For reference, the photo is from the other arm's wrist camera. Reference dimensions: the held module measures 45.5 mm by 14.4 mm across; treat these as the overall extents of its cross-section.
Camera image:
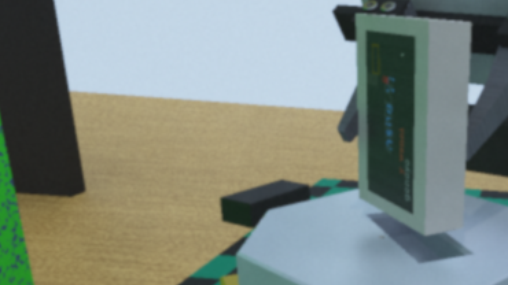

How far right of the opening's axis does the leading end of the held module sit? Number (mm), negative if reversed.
-2.9
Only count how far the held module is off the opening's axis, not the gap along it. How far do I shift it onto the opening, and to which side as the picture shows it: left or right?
2.9 mm to the right
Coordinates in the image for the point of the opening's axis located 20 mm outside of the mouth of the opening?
[416, 178]
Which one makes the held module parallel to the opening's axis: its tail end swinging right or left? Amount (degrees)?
0.0°
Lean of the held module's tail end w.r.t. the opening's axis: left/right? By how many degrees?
0.0°
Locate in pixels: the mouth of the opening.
[415, 232]
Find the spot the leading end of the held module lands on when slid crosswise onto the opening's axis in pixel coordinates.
[416, 211]
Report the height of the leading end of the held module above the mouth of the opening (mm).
8.0 mm
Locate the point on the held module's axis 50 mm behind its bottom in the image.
[409, 64]
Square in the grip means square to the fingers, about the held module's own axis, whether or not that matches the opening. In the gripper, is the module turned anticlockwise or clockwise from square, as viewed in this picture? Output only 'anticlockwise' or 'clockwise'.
clockwise
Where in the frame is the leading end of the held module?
[407, 212]
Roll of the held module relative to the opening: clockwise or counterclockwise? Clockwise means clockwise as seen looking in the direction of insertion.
counterclockwise
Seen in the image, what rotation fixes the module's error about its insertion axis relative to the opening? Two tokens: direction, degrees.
clockwise 7.9
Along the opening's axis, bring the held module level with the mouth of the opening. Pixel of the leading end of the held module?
[407, 233]
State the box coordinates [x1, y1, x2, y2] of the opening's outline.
[370, 210, 468, 261]
